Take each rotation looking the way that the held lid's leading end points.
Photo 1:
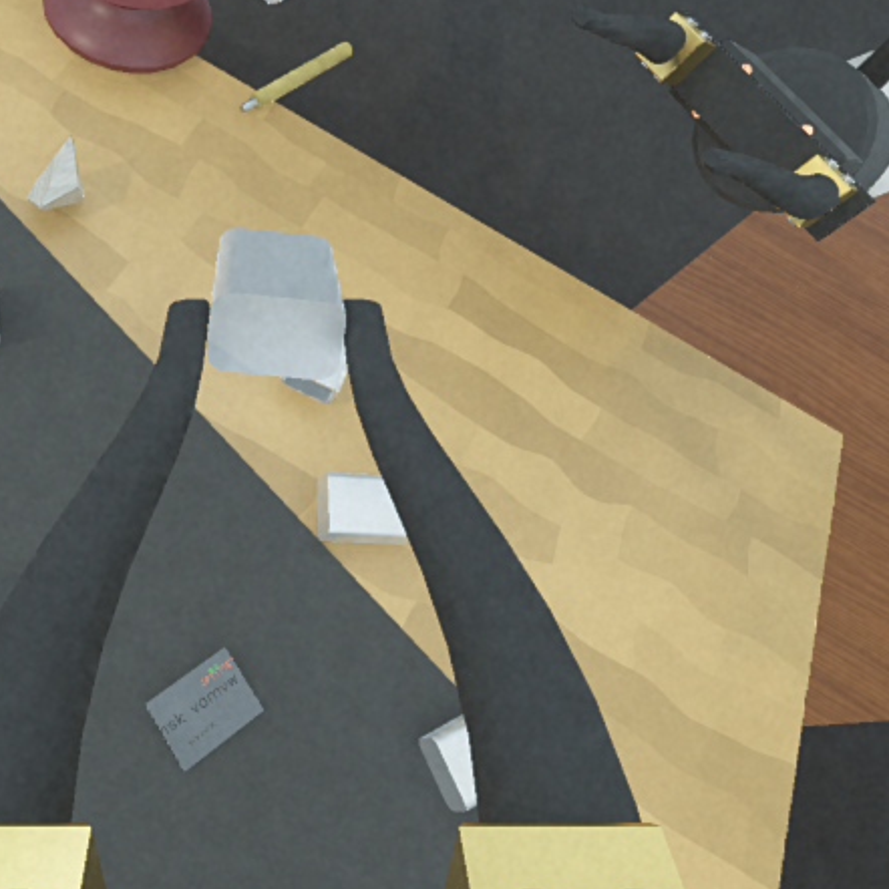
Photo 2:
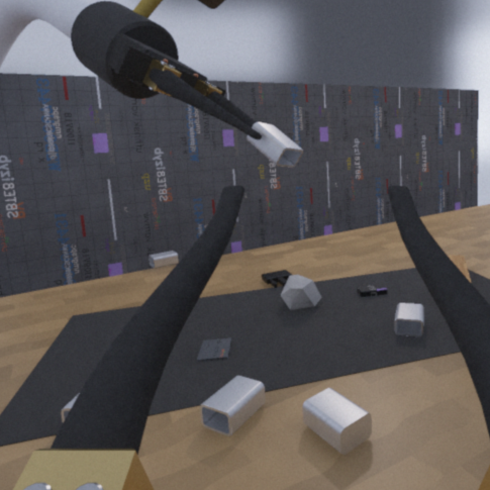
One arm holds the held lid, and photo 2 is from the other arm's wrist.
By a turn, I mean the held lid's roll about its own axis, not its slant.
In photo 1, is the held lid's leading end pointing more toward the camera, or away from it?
away

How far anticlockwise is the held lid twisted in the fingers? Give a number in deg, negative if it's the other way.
-7
